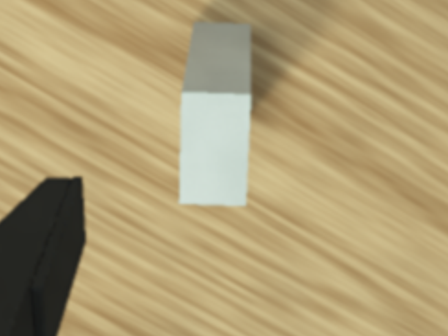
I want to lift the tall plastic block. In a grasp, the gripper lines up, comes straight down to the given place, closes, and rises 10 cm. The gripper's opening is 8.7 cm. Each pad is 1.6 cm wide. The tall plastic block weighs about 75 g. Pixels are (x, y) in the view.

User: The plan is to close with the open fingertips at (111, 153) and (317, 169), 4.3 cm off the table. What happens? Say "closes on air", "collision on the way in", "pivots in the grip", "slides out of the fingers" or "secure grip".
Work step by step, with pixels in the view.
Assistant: Way in: clear.
The fingers overlap it by 2.3 cm from their tips.
Width at the pads: 2.6 cm
Once gripped, the pads press on it head-on.
Weight: about 75 g
Center of mass: (217, 106), 2.1 cm horizontally from the middle of where it's gripped
The pads can hold that.
Answer: secure grip
